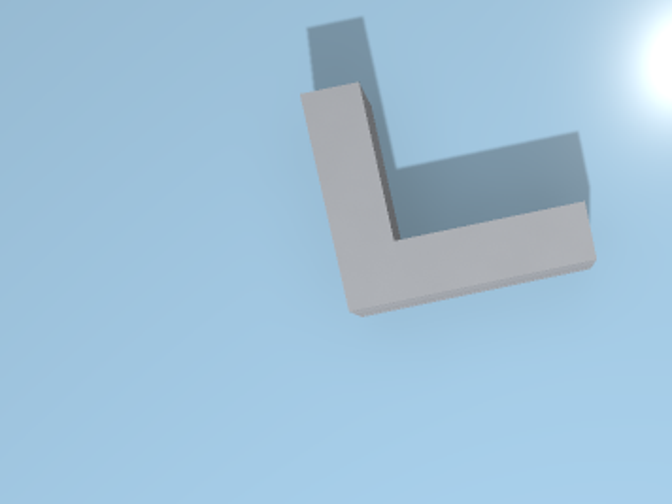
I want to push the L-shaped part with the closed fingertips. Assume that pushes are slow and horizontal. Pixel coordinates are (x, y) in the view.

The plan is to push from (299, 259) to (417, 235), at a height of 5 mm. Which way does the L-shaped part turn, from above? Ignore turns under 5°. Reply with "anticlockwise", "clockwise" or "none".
none
